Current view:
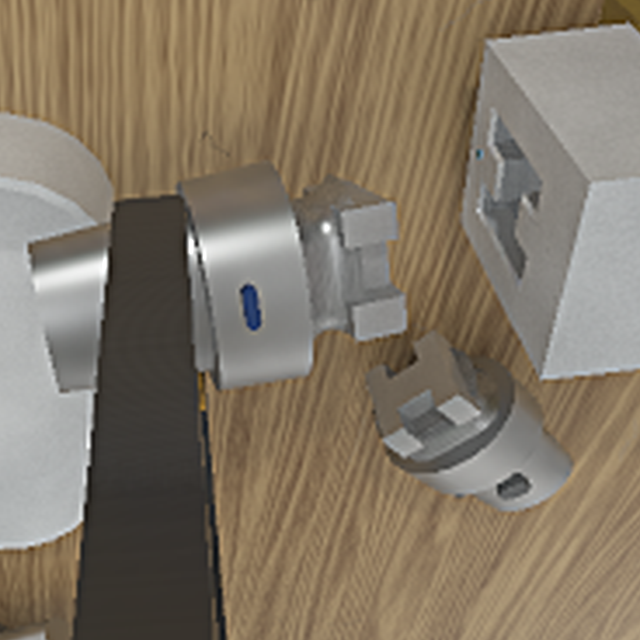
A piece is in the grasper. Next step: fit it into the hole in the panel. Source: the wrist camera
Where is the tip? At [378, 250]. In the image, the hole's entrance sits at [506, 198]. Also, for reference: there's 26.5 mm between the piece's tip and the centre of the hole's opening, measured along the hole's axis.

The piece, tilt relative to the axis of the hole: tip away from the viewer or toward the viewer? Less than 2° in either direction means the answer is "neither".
away

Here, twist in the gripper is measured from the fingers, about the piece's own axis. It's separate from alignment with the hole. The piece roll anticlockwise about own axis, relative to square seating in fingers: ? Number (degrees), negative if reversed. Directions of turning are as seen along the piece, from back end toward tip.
+24

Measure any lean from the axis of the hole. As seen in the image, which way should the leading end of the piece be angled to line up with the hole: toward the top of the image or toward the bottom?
bottom

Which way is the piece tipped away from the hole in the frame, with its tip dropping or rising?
rising

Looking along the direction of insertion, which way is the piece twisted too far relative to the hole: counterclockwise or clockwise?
counterclockwise

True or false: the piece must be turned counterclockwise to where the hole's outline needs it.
False

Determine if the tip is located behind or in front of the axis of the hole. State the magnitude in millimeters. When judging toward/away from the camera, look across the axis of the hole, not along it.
8 mm in front
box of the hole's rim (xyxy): [480, 115, 537, 281]
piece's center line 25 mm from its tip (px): [242, 278]
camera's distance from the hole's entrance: 17.3 cm
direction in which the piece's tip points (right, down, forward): [0.98, -0.20, 0.09]
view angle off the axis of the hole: 70°
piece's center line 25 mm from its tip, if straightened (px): [238, 266]
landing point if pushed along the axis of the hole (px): [527, 233]
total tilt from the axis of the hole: 8°
